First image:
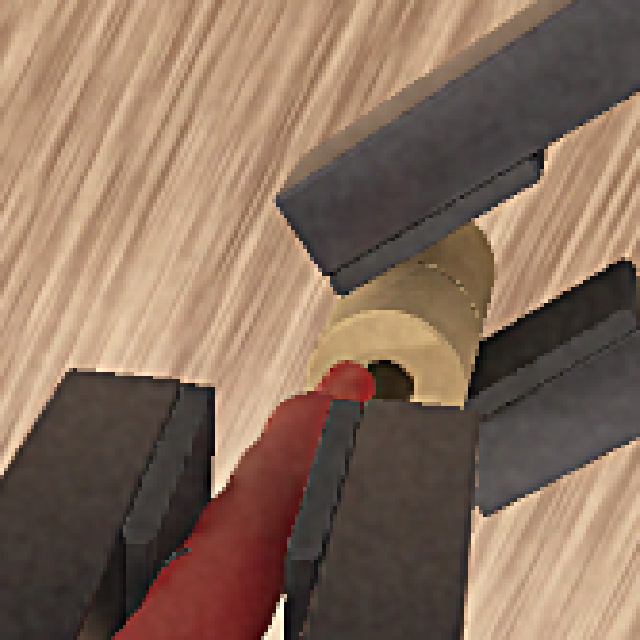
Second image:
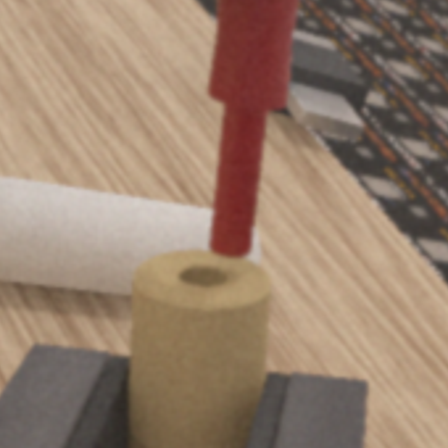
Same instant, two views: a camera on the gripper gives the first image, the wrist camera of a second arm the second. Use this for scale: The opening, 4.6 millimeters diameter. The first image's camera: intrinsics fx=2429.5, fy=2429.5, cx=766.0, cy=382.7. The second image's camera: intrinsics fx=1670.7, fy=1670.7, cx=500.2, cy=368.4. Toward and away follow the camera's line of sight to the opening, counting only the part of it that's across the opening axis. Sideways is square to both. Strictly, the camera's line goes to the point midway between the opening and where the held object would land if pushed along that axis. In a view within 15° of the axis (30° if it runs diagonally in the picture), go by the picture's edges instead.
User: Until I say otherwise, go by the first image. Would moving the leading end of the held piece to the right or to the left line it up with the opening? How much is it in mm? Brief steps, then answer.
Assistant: Tip at (348, 385), opening at (384, 389)
Gap along the axis ≈ 2.1 mm
Pushed straight in, it lands at (352, 377)
Its miss has a component of 34.5 px to the left
Scale that way ≈ 12.83 px/mm
Offset = 34.5 / 12.83 = 2.7 mm
=> 2.7 mm right

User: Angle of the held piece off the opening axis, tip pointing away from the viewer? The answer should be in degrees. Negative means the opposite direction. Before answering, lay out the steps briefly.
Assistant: If it were straight, the held piece would be seen about 19° from end-on
It's seen about 18° from end-on
Its tail end leans 19 - 18 = 1° toward the viewer, so its tip points away from the viewer
=> +1

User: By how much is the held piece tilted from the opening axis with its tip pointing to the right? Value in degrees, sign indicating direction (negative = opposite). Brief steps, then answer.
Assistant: Tip at (348, 385)
50 mm back along its center line: (207, 612)
If it were straight, that would be at (244, 638)
The difference has a component of 44.0 px to the left
At about 17.45 px/mm, that's 44.0 / 17.45 = 2.5 mm
Its tail end leans asin(2.5 / 50) = 3° that way, so its tip points to the right
=> +3

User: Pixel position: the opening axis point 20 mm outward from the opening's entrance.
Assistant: (354, 472)

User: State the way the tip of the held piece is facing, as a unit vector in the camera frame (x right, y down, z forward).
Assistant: [0.00, -0.26, 0.96]

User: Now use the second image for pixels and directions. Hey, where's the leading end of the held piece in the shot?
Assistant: (230, 250)

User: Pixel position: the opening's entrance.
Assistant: (203, 275)

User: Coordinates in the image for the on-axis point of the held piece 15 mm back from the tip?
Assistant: (247, 94)

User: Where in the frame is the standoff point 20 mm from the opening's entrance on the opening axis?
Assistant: (213, 65)

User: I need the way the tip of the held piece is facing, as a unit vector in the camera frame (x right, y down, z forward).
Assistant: [-0.17, 0.89, 0.43]

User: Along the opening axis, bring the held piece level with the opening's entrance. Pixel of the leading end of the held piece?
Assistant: (228, 270)
